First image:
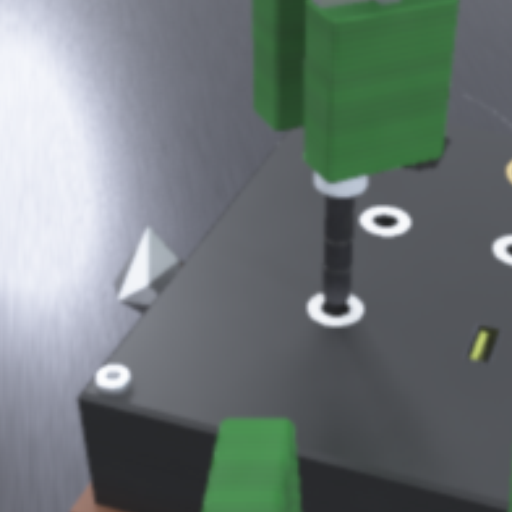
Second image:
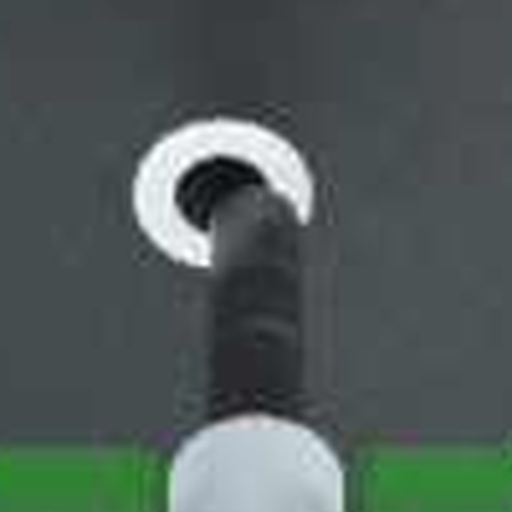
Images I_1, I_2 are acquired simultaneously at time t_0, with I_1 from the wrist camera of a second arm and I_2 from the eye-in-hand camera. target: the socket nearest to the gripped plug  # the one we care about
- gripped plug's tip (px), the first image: x=336, y=299
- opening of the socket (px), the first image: x=335, y=308
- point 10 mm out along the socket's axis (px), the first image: x=337, y=271
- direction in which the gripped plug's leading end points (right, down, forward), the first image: [-0.07, 0.74, 0.67]
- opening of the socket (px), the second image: x=223, y=196
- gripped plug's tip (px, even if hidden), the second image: x=256, y=216
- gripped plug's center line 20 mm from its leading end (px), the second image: x=256, y=388
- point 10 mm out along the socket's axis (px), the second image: x=221, y=277
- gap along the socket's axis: 0.5 mm
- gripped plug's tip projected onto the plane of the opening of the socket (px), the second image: x=256, y=212
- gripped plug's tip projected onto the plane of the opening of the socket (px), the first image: x=336, y=301
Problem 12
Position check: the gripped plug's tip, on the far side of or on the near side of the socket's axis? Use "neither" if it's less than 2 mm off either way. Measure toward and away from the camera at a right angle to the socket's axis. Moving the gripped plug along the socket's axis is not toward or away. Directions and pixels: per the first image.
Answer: far side
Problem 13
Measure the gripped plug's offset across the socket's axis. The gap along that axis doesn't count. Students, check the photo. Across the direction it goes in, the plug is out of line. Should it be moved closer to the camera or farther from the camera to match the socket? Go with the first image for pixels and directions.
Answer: Closer
